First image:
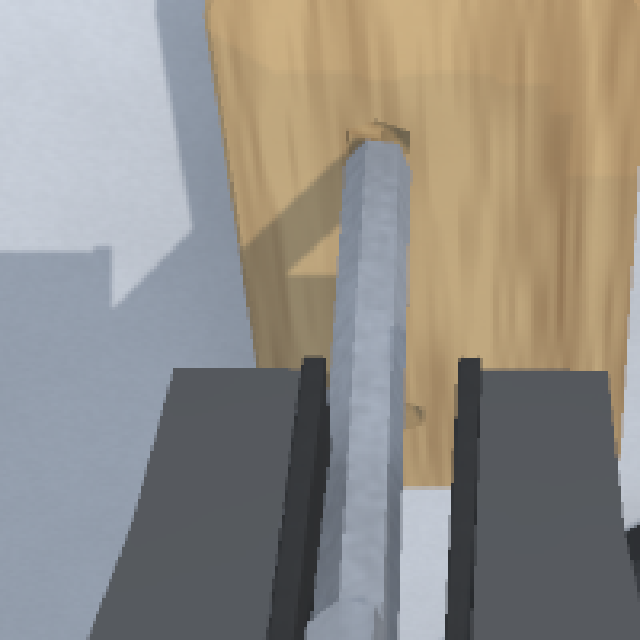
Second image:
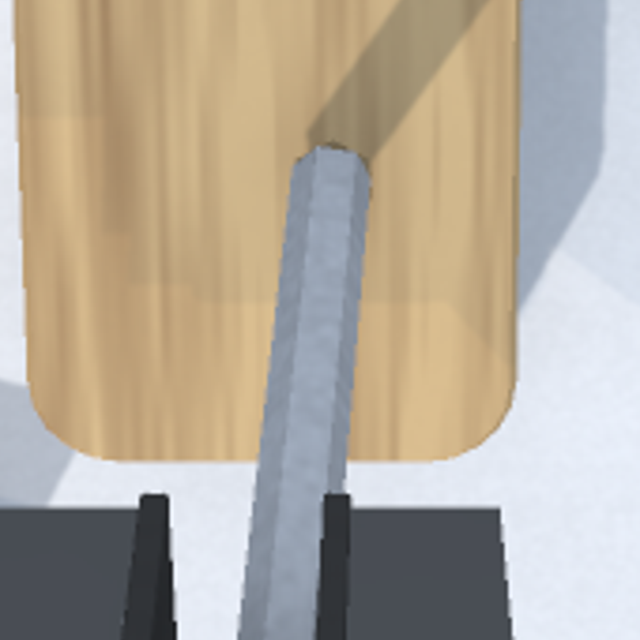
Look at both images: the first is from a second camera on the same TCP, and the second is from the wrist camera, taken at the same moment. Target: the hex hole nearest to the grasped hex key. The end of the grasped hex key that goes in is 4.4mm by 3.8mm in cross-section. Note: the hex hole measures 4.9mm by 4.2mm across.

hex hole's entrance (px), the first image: (377,141)
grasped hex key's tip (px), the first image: (378,163)
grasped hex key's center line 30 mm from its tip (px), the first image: (362,481)
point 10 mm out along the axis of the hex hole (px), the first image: (368,273)
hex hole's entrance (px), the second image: (332,179)
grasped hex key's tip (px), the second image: (331,169)
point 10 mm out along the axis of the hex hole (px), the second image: (326,264)
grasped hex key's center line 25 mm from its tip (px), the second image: (293,551)
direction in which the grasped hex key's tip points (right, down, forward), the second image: [0.03, -0.59, 0.81]
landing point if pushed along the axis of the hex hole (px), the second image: (332,162)
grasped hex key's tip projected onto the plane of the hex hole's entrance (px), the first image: (379,151)
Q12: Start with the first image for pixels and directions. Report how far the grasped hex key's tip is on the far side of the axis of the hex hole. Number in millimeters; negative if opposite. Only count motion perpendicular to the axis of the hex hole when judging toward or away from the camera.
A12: 1.1
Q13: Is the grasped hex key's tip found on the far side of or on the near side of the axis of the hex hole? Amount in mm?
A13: far side, 1.1 mm
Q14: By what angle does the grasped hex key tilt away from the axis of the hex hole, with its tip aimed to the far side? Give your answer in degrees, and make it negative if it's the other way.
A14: 21
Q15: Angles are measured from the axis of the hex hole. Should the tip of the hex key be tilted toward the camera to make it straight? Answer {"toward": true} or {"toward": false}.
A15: {"toward": true}
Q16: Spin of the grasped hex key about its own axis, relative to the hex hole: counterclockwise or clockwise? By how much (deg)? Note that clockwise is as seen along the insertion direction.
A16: counterclockwise, 19 deg
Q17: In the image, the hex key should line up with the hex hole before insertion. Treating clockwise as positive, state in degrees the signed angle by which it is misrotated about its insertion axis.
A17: -19°
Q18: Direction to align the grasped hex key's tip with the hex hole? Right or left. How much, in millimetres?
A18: left, 0.1 mm
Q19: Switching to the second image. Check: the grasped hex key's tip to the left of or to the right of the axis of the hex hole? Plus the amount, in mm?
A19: left, 0.1 mm
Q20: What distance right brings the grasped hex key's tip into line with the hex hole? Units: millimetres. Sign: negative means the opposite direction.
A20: 0.1
